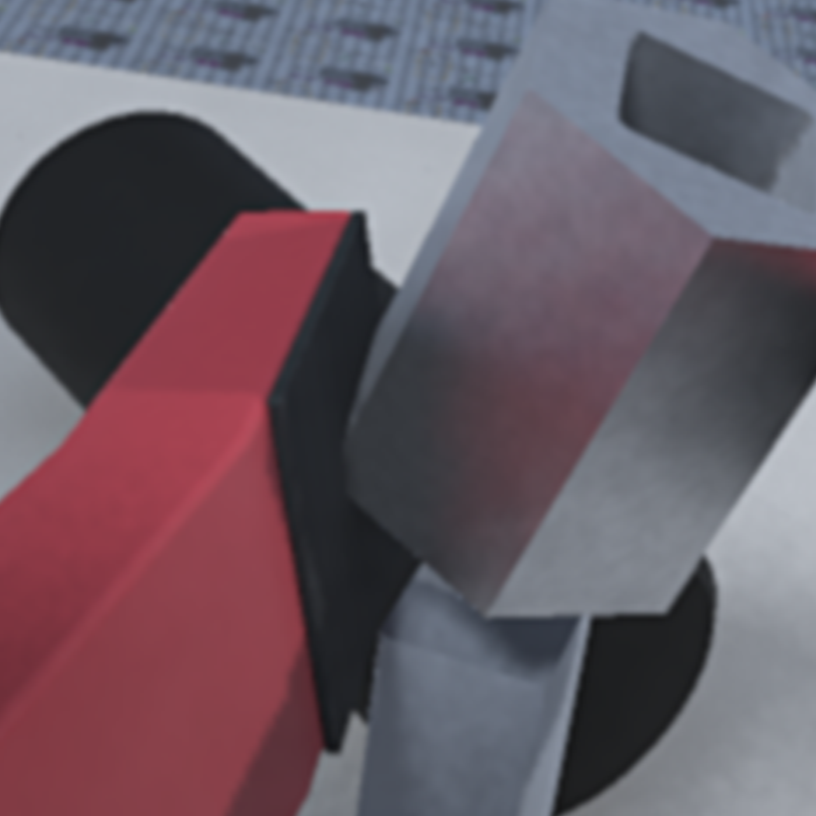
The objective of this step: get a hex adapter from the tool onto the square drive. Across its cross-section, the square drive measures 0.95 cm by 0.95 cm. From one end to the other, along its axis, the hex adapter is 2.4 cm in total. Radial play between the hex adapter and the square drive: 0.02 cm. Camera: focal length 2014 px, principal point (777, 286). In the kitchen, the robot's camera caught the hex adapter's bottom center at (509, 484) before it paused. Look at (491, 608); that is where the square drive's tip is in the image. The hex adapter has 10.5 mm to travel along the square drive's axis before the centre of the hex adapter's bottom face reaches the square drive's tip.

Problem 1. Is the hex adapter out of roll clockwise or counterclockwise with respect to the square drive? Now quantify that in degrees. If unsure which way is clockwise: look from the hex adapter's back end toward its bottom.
Counterclockwise, 13 deg

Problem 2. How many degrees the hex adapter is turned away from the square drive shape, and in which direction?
13° counterclockwise

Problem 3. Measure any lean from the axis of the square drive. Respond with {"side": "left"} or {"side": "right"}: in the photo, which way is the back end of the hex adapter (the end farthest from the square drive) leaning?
{"side": "right"}

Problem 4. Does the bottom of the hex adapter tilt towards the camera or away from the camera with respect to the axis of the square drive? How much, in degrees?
Away, 3 deg

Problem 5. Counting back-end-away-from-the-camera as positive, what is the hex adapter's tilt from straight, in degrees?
-3 degrees

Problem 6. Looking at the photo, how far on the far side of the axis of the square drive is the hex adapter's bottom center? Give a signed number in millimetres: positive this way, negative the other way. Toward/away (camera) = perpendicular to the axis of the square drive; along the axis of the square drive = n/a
-2.9

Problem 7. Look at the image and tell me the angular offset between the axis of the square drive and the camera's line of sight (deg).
51 deg

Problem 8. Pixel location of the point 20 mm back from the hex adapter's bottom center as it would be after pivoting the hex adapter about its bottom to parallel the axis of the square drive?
(568, 135)

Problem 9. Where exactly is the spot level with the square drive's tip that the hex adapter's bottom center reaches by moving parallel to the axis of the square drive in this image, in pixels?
(483, 642)
